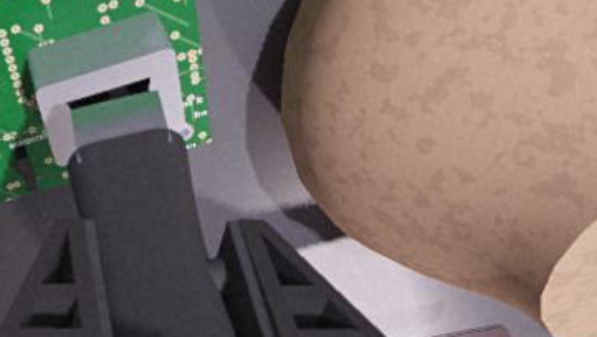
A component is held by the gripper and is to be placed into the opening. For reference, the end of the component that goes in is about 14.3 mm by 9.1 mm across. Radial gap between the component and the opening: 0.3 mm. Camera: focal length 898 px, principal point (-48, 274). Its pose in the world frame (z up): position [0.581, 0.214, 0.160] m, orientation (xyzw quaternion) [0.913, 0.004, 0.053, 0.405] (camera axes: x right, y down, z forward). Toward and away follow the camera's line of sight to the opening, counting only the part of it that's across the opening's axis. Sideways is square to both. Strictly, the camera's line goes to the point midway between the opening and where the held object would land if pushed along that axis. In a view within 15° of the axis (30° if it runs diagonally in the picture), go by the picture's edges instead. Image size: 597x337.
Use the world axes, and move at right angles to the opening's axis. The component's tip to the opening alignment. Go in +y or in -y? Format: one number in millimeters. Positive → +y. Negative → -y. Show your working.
Move right ≈ -0.3 mm, along [0.91, 0.43, 0.00]
Move away from the camera ≈ 5.8 mm, along [0.43, -0.91, 0.00]
y: -0.3 × 0.43 + 5.8 × -0.91 = -5.4 mm
=> -5.4

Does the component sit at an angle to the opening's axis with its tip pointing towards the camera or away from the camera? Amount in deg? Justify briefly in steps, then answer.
Tip at (117, 120)
30 mm back along its center line: (144, 247)
If it were straight, that would be at (163, 251)
The difference has a component of 9.0 px towards the camera
At about 4.54 px/mm, that's 9.0 / 4.54 = 2.0 mm
Its tail end leans asin(2.0 / 30) = 4° that way, so its tip points away from the camera
=> Away, 4°

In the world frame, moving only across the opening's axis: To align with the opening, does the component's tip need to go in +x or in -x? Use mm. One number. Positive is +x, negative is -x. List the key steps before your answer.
Move right ≈ -0.3 mm, along [0.91, 0.43, 0.00]
Move away from the camera ≈ 5.8 mm, along [0.43, -0.91, 0.00]
x: -0.3 × 0.91 + 5.8 × 0.43 = 2.2 mm
=> 2.2

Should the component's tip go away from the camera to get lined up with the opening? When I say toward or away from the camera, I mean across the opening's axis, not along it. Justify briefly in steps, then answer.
Tip at (117, 120), opening at (112, 110)
Gap along the axis ≈ 9.6 mm
Pushed straight in, it lands at (105, 85)
Its miss has a component of 25.5 px towards the camera
Scale that way ≈ 4.41 px/mm
Offset = 25.5 / 4.41 = 5.8 mm
=> Yes

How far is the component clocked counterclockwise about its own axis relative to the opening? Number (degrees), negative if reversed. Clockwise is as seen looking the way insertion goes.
-1

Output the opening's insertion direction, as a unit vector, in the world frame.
[0.00, 0.00, -1.00]

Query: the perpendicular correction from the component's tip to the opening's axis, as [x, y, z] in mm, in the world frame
[2.2, -5.4, 0.0]

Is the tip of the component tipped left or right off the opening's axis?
Right

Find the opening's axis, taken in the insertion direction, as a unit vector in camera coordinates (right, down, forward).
[-0.09, -0.74, 0.67]

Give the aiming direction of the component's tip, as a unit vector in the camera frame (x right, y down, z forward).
[0.00, -0.72, 0.69]

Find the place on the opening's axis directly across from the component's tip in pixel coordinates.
(124, 145)
